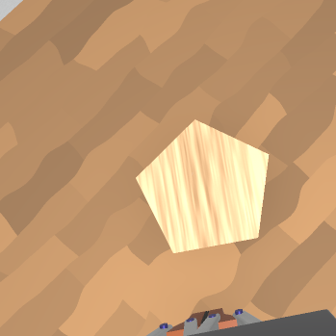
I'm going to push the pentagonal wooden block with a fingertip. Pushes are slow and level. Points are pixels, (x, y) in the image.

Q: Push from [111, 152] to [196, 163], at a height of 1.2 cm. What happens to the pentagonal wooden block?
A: It slides, and turns clockwise by about 25° (seen from above).
